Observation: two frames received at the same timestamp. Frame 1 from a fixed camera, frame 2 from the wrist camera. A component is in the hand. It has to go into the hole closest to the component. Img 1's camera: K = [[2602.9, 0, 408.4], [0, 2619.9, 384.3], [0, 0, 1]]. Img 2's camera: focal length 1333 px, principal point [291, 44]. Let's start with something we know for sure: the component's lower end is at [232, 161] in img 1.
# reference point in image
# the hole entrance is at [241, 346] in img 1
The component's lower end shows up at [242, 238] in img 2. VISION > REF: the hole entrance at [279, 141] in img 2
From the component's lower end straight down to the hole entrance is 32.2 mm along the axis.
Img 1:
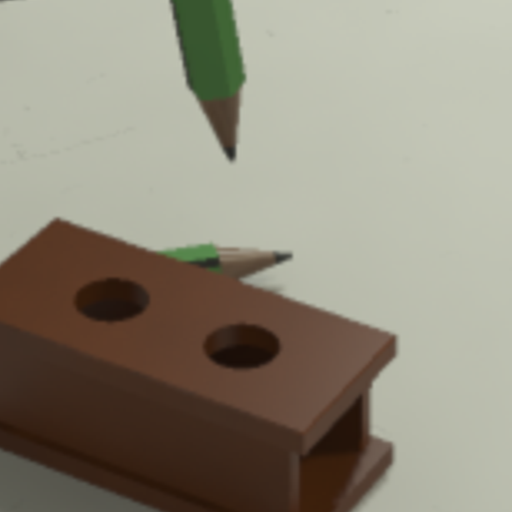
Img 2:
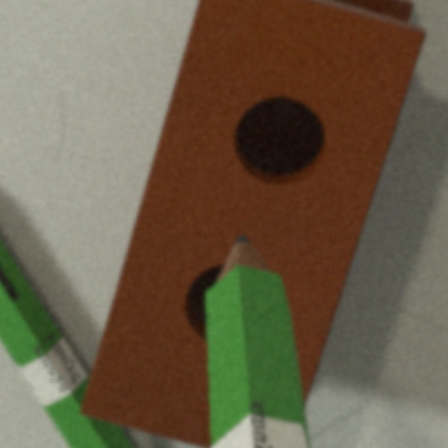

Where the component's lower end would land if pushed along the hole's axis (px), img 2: [253, 157]
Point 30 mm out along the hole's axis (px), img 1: [240, 187]
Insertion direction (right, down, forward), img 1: [-0.03, 0.80, 0.60]
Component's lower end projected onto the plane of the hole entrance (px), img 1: [233, 331]

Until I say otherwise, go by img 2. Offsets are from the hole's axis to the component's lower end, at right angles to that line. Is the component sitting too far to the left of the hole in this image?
Yes

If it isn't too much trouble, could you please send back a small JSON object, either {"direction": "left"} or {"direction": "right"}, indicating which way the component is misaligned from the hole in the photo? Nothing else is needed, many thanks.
{"direction": "left"}
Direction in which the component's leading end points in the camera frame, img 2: [-0.08, -0.32, 0.94]
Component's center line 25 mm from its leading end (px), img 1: [205, 24]
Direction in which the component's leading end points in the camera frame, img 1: [0.11, 0.75, 0.65]
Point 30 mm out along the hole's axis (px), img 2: [274, 212]

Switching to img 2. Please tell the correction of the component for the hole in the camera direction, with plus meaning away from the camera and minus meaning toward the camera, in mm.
-2.7 mm

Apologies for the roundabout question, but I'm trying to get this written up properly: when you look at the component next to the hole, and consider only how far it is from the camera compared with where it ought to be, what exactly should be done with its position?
Move it closer to the camera

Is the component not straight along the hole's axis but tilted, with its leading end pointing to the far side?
No

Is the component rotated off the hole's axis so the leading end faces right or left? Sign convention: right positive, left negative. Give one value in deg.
-6

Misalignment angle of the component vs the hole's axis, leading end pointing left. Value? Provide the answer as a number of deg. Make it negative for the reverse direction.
6
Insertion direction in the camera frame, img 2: [0.01, -0.20, 0.98]
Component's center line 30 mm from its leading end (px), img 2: [256, 389]

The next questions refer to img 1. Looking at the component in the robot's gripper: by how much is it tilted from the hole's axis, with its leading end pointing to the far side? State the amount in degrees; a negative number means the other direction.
3

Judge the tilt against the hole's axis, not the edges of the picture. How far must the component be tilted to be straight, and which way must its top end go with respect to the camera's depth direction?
3 degrees, top end away from the camera
